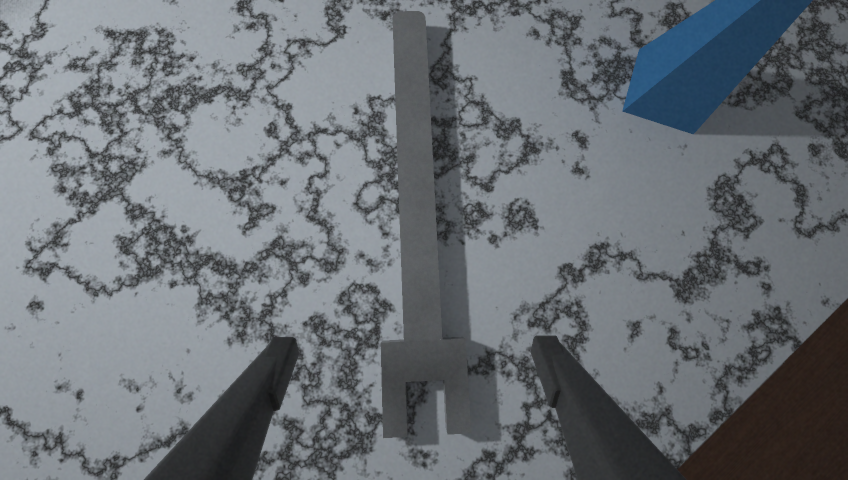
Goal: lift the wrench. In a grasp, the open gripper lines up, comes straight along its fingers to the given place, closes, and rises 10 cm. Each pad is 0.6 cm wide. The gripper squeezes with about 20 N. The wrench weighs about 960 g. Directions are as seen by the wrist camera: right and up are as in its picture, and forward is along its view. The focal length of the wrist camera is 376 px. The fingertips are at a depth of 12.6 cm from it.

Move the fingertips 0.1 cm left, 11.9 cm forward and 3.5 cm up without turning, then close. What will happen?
The fingers miss it, and close on air.

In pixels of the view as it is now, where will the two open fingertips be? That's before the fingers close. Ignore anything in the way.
(357, 240) and (477, 240)

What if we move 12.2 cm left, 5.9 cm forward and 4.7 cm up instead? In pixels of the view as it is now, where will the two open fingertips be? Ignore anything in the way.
(88, 214) and (250, 214)

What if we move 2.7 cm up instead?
(298, 264) and (531, 263)

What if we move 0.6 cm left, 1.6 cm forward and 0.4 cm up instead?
(297, 322) and (504, 321)

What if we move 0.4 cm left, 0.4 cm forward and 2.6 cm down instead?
(291, 419) and (517, 416)
